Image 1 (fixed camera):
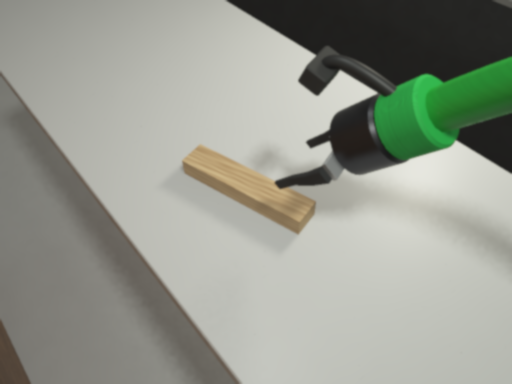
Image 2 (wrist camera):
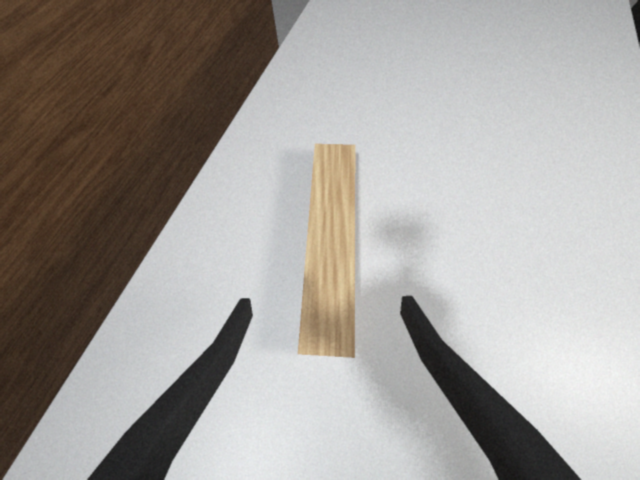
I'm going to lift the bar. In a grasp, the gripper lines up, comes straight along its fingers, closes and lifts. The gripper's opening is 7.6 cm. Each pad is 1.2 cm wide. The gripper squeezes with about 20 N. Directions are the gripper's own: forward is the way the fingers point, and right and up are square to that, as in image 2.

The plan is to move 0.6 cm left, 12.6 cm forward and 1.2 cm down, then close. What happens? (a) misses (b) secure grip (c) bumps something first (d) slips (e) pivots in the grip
b
